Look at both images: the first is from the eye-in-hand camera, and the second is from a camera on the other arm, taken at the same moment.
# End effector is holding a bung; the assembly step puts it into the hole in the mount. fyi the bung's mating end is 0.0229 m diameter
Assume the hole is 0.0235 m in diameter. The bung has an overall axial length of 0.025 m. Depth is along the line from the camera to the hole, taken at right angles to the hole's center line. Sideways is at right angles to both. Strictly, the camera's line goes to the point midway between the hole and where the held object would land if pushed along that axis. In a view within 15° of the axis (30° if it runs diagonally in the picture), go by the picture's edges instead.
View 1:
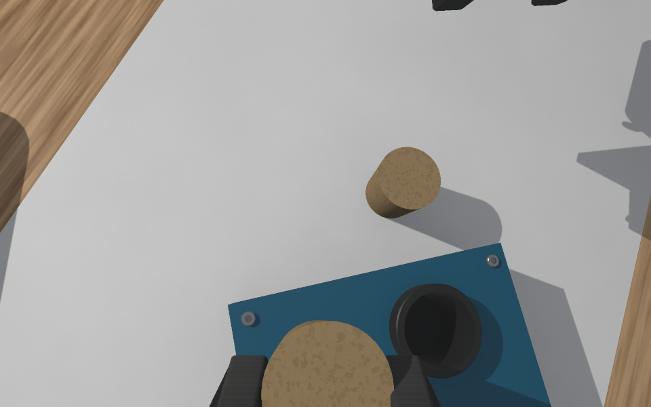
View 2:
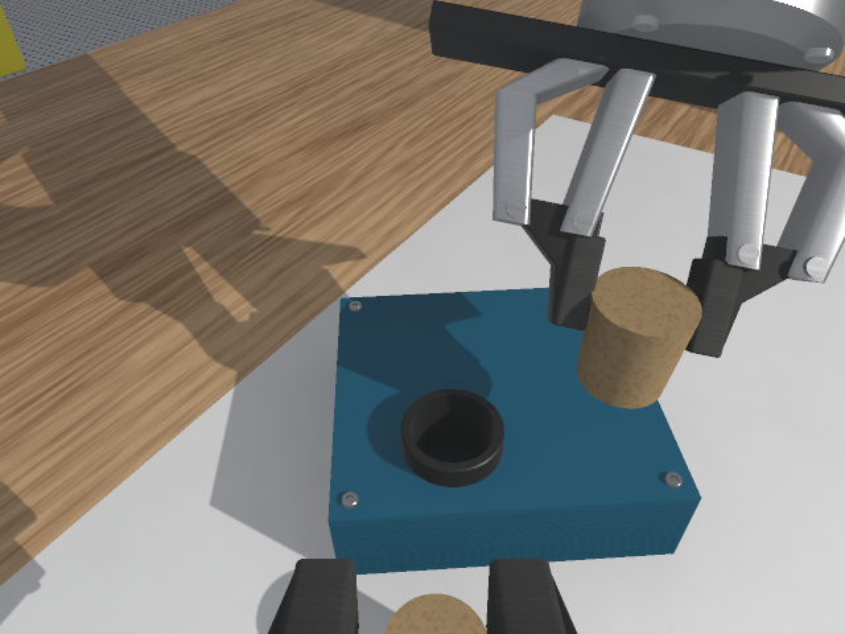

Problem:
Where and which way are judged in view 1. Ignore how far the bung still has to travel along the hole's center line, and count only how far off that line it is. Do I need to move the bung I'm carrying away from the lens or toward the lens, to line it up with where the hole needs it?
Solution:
I need to move it away from the lens.
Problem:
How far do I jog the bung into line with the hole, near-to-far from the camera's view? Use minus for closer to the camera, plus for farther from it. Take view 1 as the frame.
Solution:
+35.4 mm
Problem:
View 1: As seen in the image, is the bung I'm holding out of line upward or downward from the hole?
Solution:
downward
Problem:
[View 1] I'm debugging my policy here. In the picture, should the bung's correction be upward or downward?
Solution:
Upward
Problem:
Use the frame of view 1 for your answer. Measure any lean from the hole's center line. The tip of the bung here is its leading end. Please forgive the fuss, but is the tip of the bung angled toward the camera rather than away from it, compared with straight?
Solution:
No
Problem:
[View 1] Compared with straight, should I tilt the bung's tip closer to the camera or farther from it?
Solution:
Closer to the camera.
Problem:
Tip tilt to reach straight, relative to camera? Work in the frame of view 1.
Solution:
2.4° toward the camera.
